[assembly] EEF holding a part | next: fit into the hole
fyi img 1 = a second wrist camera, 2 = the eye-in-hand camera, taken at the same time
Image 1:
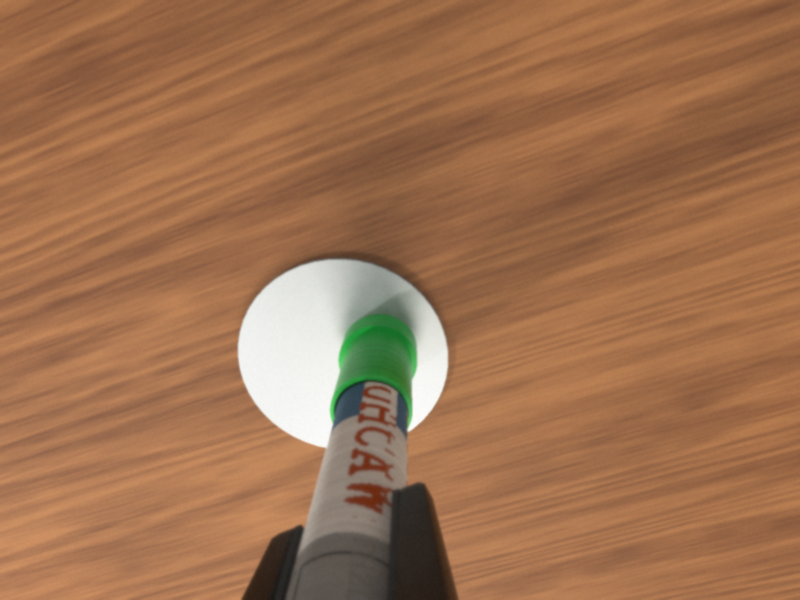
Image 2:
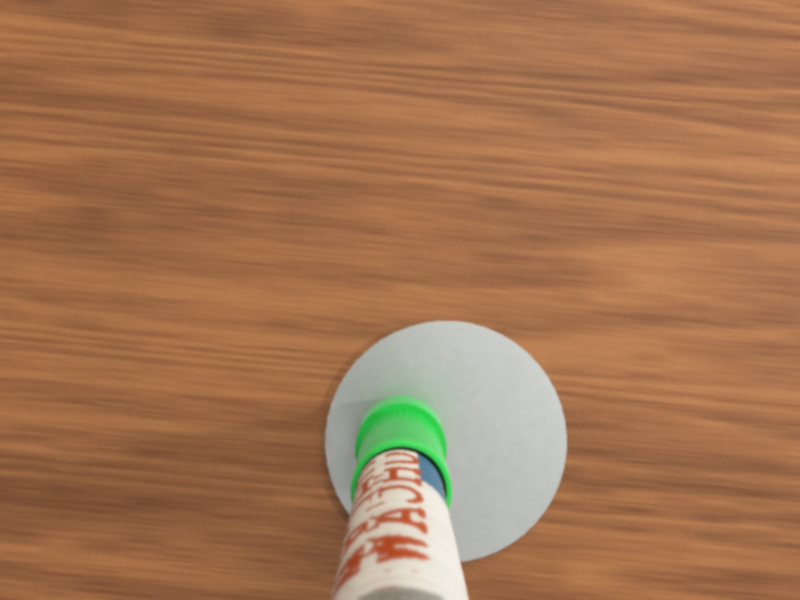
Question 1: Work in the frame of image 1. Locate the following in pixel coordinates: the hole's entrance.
(371, 413)

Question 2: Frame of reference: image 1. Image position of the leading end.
(372, 413)

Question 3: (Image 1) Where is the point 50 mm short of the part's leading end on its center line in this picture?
(353, 554)

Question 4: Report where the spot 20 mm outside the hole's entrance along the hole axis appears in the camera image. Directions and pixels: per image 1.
(365, 456)

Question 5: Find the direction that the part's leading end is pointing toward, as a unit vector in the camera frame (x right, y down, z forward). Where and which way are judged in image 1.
[0.02, -0.33, 0.94]

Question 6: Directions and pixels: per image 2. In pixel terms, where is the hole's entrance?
(401, 492)

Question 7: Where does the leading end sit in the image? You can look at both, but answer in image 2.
(399, 492)

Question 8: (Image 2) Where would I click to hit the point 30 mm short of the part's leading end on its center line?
(399, 560)

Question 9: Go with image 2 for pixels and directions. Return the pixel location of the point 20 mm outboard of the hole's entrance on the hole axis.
(401, 532)

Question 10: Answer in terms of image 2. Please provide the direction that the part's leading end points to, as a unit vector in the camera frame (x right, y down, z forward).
[0.00, 0.00, 1.00]

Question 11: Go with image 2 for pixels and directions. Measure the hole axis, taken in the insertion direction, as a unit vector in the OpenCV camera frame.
[0.00, 0.00, 1.00]

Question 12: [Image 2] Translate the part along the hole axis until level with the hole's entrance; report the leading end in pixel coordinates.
(399, 492)

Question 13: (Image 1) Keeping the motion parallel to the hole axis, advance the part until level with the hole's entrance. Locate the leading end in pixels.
(372, 412)

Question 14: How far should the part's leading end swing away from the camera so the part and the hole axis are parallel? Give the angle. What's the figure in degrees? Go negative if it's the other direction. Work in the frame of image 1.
0.0
